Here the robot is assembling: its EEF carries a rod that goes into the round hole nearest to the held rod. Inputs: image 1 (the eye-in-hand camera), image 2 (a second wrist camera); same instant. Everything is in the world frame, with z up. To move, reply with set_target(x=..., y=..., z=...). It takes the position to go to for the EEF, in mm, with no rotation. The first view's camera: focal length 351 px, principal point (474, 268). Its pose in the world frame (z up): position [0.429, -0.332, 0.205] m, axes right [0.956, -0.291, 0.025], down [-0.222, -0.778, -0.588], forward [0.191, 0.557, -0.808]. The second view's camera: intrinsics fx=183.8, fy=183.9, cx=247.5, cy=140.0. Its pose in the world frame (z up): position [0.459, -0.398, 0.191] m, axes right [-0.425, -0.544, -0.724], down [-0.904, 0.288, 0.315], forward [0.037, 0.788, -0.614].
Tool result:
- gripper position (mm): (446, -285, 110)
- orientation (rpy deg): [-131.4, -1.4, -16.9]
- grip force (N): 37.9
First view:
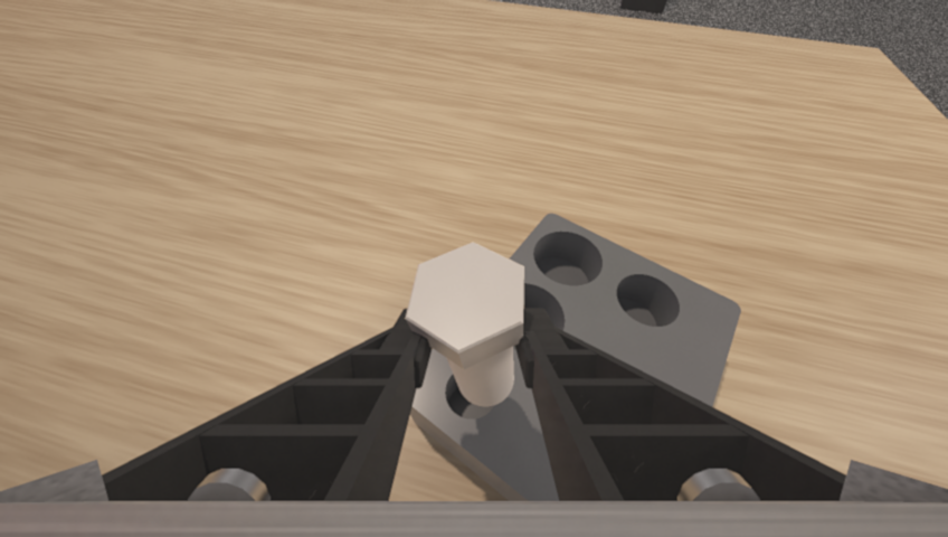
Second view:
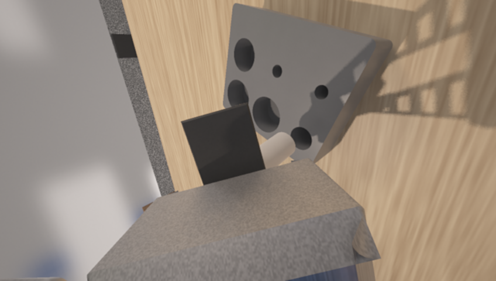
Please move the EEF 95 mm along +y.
set_target(x=446, y=-190, z=110)
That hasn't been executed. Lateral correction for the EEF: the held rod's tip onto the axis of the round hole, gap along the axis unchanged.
set_target(x=442, y=-280, z=110)
